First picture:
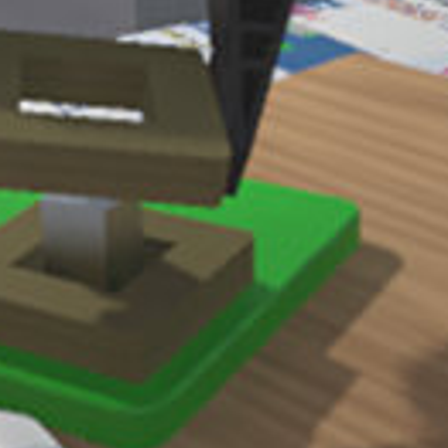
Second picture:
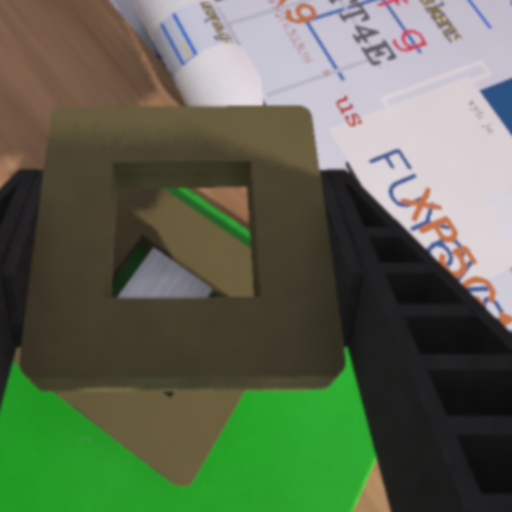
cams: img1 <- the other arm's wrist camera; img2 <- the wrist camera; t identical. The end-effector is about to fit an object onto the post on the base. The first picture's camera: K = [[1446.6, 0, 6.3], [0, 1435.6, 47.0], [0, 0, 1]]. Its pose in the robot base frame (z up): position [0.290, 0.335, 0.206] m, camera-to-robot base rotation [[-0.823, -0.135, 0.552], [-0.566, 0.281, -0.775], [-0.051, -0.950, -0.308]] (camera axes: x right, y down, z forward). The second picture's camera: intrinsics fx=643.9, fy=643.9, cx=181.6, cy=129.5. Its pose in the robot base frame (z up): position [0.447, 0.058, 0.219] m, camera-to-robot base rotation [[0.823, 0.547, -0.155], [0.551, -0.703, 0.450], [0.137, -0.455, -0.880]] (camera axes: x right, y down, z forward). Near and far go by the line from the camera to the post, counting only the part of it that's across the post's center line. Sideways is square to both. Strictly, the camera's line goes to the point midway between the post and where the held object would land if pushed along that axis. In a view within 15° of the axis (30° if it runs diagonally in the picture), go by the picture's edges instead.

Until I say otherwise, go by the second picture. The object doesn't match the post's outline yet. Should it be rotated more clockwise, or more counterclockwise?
It should be rotated more clockwise.
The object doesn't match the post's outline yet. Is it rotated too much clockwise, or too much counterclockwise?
It's rotated too much counterclockwise.
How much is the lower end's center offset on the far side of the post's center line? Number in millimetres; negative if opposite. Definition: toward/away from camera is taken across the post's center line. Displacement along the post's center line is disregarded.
6.4
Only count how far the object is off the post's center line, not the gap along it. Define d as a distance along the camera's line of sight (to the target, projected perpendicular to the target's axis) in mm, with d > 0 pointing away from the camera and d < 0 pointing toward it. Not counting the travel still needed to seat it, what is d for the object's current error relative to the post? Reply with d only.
6.4
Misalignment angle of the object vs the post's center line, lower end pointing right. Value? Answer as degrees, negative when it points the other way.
10
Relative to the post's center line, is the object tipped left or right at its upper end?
Left
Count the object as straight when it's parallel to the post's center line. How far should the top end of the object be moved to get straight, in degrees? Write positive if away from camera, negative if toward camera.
-2°
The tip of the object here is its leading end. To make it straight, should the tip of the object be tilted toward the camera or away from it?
The tip should be tilted 2° away from the camera.
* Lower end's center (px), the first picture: (80, 135)
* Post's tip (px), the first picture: (91, 191)
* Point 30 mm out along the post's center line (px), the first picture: (86, 59)
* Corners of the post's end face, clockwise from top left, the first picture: (40, 197), (79, 172), (141, 185), (104, 212)
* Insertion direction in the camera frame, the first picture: [0.05, 0.95, 0.31]
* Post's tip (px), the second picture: (162, 297)
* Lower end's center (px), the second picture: (182, 248)
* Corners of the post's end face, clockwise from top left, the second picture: (153, 247), (212, 289), (172, 350), (111, 306)
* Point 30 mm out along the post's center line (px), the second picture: (181, 258)
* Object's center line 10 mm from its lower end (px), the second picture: (181, 227)
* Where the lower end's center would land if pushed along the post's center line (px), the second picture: (172, 269)
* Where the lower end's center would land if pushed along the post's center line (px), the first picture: (83, 203)
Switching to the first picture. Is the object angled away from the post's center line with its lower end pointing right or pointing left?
Left
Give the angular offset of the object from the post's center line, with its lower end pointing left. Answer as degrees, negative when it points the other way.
8
